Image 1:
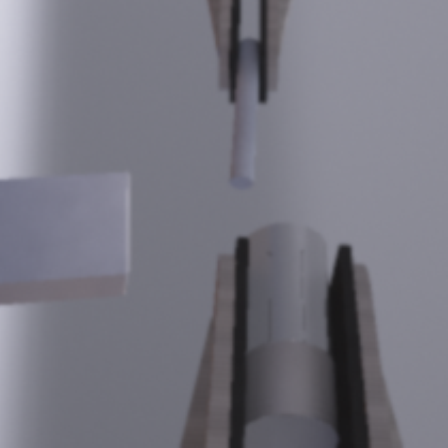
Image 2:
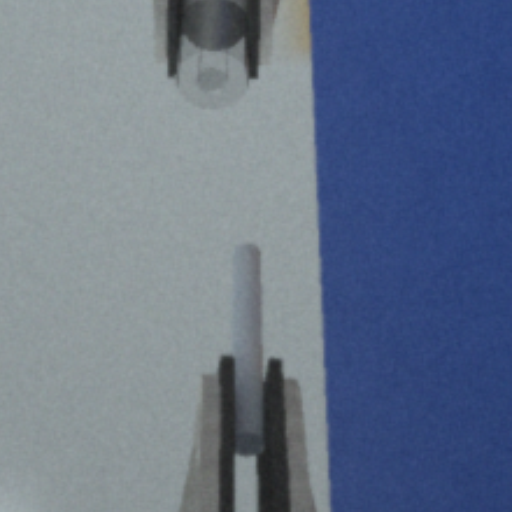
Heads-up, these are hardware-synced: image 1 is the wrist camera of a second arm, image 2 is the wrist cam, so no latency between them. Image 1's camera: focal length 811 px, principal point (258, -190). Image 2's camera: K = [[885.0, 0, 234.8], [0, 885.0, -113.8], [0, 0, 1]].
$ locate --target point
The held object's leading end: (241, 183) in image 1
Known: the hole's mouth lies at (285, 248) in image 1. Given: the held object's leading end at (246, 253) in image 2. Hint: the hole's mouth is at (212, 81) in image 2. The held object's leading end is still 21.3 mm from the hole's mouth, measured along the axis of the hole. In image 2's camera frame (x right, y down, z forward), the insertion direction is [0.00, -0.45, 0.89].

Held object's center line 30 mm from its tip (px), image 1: (249, 46)
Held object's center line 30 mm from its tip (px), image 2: (246, 440)
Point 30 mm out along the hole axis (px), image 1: (283, 86)
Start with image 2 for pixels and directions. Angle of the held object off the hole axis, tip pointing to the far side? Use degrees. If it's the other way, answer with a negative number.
6
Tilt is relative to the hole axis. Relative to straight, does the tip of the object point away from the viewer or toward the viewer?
away
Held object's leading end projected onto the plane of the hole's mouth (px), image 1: (236, 304)
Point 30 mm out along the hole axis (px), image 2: (207, 225)
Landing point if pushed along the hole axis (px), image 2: (245, 152)
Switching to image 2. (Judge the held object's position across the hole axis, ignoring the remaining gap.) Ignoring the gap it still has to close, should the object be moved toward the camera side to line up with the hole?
Yes
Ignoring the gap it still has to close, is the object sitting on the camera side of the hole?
No
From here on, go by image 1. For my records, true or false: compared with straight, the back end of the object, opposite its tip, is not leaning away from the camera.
True
